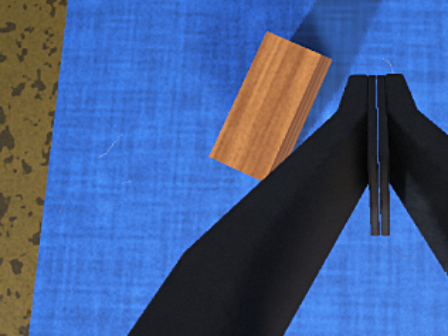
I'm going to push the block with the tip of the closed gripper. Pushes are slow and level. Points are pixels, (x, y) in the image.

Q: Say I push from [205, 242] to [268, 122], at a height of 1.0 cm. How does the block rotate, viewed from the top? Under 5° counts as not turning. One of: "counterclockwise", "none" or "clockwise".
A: none
